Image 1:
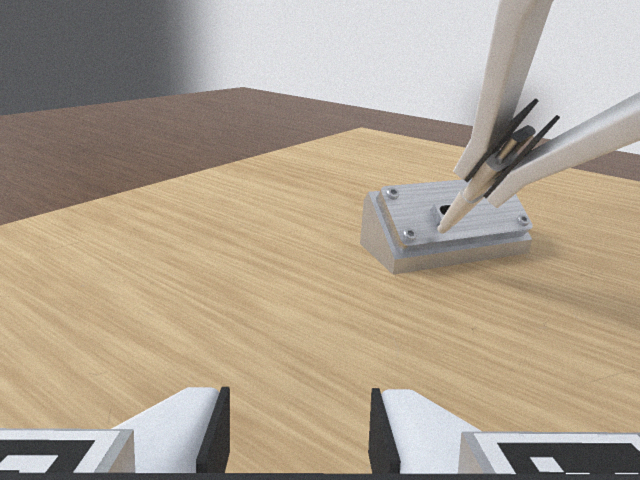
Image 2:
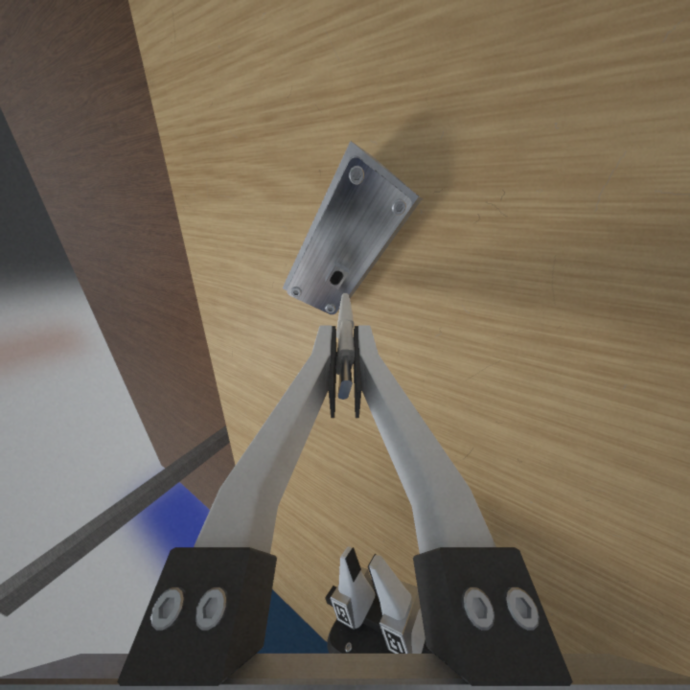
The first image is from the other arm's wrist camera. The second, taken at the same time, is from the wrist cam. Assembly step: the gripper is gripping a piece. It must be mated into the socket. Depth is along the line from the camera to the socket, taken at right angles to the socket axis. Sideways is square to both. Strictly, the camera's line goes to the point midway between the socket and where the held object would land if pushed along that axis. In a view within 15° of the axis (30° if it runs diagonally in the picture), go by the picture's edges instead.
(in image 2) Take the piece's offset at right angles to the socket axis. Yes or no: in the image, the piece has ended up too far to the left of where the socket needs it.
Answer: No

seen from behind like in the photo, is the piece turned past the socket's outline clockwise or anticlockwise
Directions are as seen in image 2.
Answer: anticlockwise

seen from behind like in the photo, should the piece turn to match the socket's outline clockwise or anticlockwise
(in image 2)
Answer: clockwise

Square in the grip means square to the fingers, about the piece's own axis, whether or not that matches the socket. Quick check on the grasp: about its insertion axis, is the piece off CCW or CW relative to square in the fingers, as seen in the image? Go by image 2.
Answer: CW

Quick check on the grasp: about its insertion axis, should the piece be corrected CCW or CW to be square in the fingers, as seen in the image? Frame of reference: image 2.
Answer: CCW

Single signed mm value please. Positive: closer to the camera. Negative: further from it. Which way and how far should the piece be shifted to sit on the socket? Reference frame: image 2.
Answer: 12.8

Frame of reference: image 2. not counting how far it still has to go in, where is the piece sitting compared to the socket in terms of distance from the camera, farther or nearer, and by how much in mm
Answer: farther, 12.8 mm
